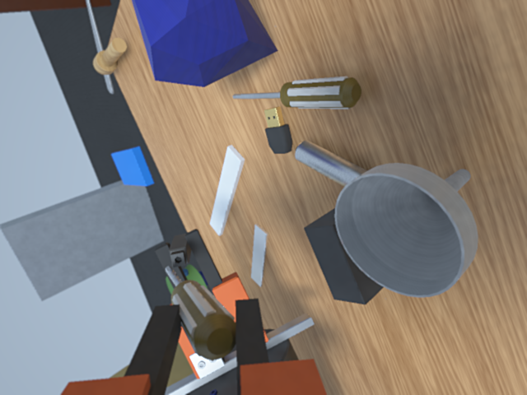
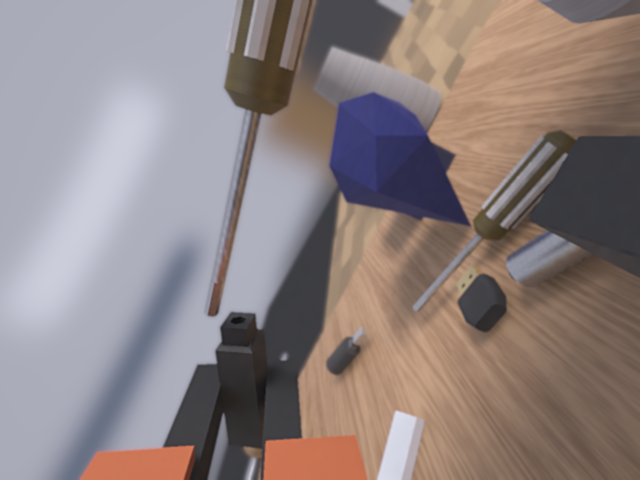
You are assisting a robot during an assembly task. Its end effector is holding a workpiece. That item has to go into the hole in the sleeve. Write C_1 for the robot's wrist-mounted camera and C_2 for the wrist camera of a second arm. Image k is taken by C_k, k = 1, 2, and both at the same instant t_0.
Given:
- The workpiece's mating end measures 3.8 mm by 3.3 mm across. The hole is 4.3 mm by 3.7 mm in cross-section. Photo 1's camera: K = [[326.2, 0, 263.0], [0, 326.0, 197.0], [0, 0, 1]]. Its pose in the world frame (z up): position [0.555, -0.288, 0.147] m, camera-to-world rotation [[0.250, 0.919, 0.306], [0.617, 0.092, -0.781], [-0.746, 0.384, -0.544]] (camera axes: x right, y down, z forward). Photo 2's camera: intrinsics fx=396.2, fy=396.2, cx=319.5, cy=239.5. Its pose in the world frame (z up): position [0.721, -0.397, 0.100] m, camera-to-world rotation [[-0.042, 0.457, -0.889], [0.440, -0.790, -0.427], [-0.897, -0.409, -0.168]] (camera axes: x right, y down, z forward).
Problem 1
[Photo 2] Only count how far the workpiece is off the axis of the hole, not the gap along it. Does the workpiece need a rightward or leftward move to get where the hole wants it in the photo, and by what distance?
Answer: Rightward, 6.7 mm

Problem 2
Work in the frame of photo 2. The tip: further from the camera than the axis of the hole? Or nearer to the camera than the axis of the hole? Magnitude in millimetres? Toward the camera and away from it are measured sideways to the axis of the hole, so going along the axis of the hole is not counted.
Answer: nearer, 0.1 mm

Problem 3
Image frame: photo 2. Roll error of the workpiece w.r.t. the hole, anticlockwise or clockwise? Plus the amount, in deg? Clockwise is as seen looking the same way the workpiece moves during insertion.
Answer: Can't tell exactly from this view: probably between 30° clockwise and 2° anticlockwise. A closer look or another angle would help.

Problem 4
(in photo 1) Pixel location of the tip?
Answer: [168, 268]

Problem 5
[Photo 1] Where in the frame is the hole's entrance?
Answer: [178, 260]

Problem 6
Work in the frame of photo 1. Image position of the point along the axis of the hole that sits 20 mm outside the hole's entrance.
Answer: [174, 272]

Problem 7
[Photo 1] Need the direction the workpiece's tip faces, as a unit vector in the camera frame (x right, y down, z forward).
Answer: [-0.42, -0.02, 0.91]

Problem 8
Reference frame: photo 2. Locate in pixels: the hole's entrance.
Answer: [238, 319]

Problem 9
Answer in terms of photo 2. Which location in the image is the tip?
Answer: [211, 313]

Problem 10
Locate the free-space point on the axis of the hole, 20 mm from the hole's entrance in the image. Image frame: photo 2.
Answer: [230, 251]

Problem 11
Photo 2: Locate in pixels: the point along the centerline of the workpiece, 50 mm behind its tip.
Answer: [251, 121]

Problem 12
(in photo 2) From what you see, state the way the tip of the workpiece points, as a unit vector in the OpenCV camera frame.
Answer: [-0.26, 0.91, 0.31]

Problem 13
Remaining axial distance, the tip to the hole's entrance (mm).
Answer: 3.2 mm

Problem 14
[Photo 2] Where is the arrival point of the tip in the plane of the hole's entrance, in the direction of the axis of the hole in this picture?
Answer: [212, 324]

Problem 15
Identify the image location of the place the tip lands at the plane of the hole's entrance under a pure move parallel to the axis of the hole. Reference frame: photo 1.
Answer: [169, 266]
